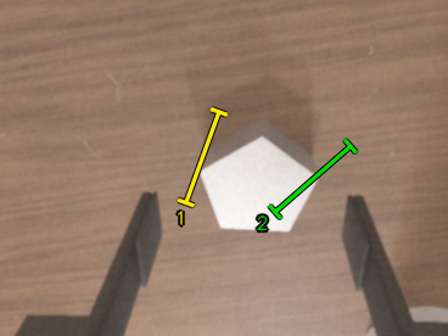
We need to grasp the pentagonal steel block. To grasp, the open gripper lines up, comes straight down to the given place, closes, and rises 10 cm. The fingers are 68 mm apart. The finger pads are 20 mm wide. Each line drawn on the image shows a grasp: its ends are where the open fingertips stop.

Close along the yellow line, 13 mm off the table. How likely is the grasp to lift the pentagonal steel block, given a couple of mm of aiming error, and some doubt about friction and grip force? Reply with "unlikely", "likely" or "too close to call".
unlikely
